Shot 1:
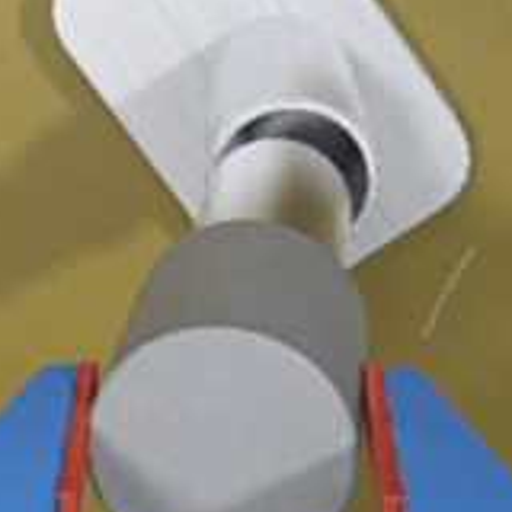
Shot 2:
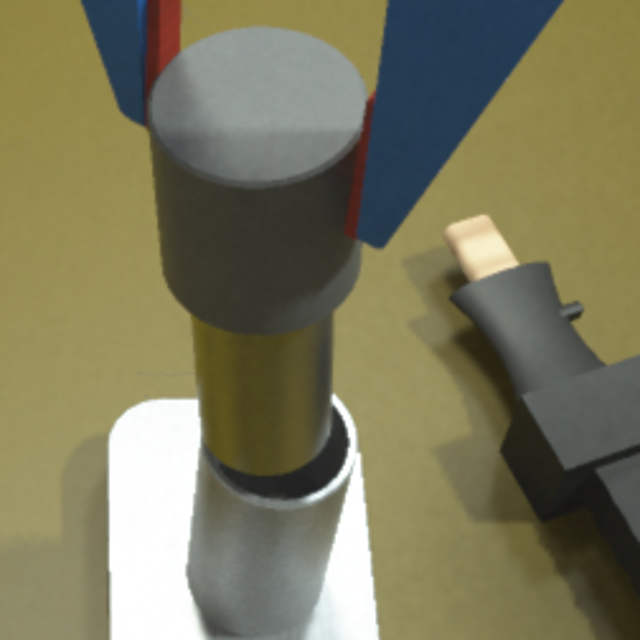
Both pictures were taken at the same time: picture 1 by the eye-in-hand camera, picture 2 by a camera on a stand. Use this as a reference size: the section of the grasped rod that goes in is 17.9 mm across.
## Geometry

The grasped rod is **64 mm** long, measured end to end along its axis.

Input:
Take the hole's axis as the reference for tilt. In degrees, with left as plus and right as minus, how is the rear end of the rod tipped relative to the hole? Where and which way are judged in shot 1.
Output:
+7°

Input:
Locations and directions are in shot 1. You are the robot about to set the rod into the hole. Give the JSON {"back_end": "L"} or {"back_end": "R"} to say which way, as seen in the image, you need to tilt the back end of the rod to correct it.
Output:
{"back_end": "R"}

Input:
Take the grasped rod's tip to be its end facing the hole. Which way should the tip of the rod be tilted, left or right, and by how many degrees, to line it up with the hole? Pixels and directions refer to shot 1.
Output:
Left, 7 degrees

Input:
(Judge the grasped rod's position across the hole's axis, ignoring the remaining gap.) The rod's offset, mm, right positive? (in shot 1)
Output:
-1.9 mm

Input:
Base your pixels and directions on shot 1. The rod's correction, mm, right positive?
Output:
1.9 mm

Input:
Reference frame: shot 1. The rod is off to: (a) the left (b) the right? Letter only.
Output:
a

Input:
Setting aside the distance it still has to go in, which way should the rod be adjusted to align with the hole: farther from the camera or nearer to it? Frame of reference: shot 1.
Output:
Nearer

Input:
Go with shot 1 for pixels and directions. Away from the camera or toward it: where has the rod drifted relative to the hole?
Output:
Away from it

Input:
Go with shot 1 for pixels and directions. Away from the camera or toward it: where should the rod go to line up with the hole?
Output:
Toward it
